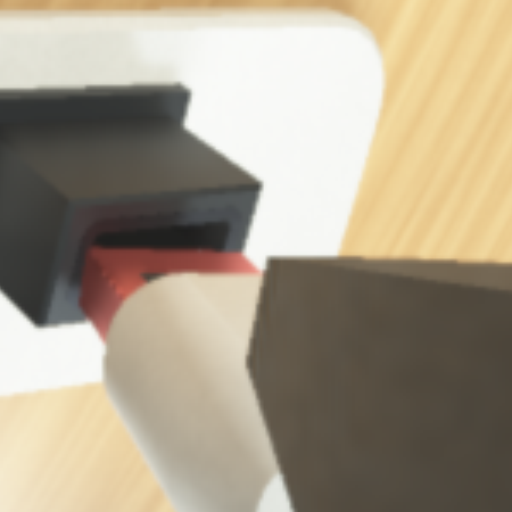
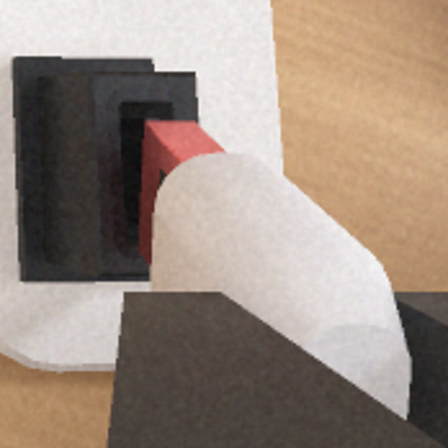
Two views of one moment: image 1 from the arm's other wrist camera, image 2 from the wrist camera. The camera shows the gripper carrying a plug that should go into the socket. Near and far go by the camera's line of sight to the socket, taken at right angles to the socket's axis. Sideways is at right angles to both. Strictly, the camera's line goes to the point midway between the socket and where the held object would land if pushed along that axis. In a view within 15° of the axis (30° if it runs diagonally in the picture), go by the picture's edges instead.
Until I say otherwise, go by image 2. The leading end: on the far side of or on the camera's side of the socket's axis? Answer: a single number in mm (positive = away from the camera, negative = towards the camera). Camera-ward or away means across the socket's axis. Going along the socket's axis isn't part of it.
0.5
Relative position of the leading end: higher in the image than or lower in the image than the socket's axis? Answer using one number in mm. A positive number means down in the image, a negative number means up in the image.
1.0
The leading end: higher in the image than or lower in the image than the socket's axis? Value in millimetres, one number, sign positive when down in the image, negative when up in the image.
1.0
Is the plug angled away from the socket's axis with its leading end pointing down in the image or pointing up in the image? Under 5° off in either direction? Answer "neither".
Up
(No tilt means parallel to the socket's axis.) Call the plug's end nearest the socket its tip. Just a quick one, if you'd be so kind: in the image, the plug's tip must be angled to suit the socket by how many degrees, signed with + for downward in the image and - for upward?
+20°
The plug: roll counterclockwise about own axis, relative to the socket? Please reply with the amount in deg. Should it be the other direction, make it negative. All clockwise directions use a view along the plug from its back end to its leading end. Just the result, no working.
1
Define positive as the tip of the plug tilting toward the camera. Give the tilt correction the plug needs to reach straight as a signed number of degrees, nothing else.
6
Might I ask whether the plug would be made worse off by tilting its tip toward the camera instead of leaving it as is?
No
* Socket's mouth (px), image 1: (157, 257)
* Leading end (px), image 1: (162, 279)
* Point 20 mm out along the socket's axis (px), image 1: (330, 403)
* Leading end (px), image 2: (166, 186)
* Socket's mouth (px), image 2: (149, 172)
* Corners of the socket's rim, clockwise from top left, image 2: (118, 100), (172, 101), (181, 245), (125, 246)
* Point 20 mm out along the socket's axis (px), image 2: (272, 183)
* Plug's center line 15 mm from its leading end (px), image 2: (232, 264)
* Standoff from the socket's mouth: 2.3 mm
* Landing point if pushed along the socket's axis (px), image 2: (154, 185)
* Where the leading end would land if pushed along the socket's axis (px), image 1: (144, 263)
